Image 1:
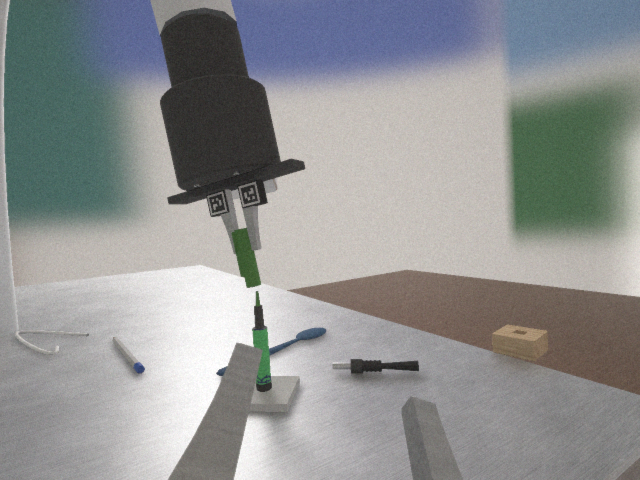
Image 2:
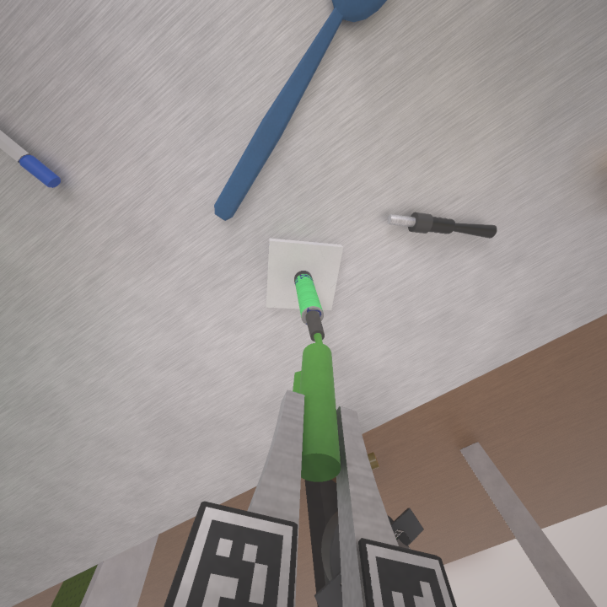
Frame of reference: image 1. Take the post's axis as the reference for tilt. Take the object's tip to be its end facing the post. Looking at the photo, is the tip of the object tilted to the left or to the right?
To the right.
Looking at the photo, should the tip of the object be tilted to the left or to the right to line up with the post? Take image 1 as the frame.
To the left.
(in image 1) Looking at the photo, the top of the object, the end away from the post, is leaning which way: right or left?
left
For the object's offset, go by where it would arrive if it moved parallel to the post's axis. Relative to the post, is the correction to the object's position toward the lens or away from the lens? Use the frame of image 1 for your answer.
Toward the lens
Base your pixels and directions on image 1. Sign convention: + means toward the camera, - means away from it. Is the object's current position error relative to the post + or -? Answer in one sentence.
The error is -.
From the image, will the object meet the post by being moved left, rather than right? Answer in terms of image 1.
No
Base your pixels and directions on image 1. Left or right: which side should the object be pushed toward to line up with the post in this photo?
right
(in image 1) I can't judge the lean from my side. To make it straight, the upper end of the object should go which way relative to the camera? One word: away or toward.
toward
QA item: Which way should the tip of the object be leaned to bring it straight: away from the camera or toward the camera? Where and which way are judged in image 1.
The tip should be leaned 4° away from the camera.
